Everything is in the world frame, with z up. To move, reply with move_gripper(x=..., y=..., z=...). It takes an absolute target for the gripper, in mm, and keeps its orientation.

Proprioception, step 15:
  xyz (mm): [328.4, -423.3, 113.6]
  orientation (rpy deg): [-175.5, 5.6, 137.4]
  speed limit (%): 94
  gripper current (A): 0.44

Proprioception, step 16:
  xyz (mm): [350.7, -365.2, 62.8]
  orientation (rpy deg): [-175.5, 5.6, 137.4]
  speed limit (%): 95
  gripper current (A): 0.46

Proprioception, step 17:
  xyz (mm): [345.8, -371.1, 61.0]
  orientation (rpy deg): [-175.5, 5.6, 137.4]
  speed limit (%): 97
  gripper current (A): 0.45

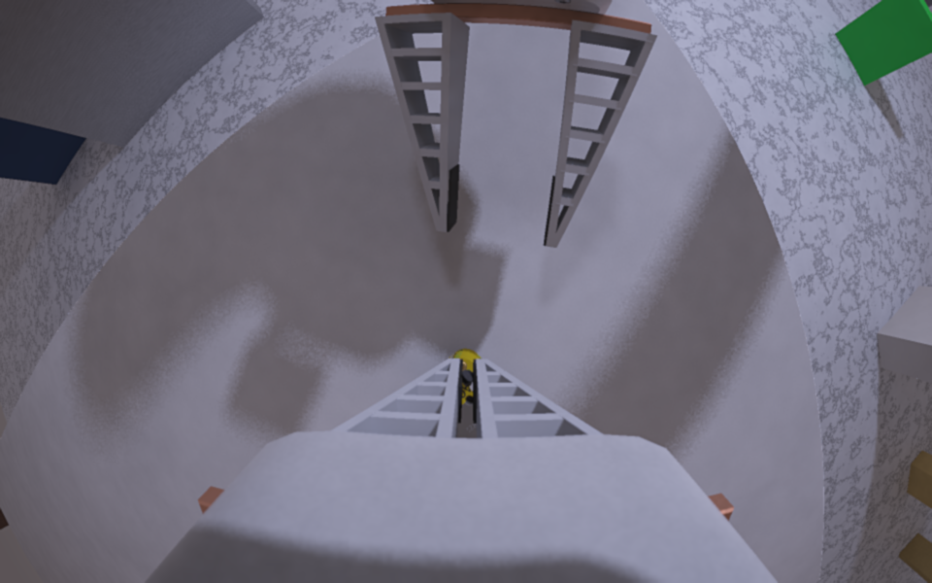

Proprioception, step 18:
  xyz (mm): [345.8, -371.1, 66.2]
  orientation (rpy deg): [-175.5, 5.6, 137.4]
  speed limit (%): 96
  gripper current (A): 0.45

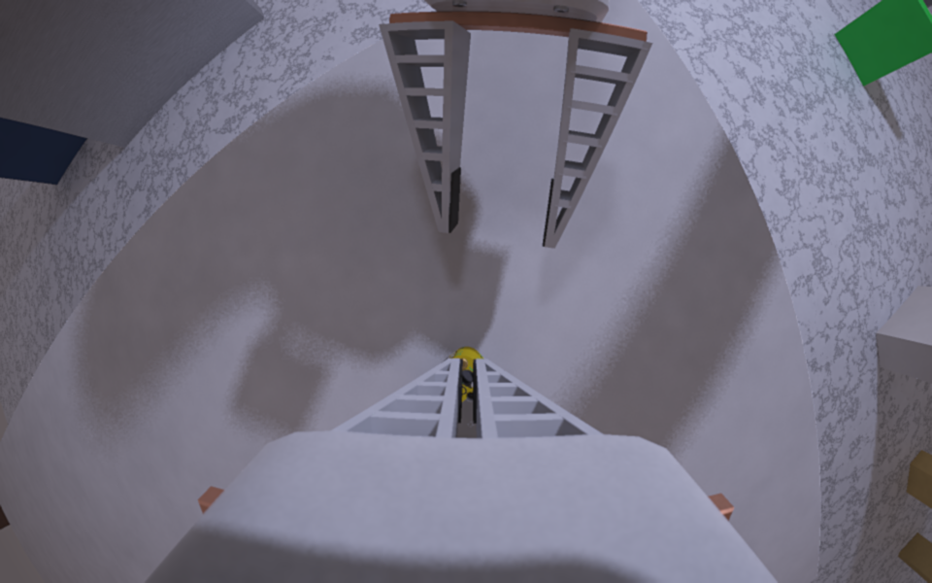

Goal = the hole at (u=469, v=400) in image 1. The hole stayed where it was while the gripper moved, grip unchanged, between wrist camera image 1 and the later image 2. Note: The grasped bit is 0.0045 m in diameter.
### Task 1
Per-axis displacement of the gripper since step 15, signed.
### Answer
[17.4, 52.2, -47.4]
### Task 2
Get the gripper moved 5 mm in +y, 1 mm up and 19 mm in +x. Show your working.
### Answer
Now at [345.8, -371.1, 66.2]
Move by [19.0, 5.0, 1.0]
x: 345.8 + 19.0 = 364.8
y: -371.1 + 5.0 = -366.1
z: 66.2 + 1.0 = 67.2
So: move_gripper(x=364.8, y=-366.1, z=67.2)
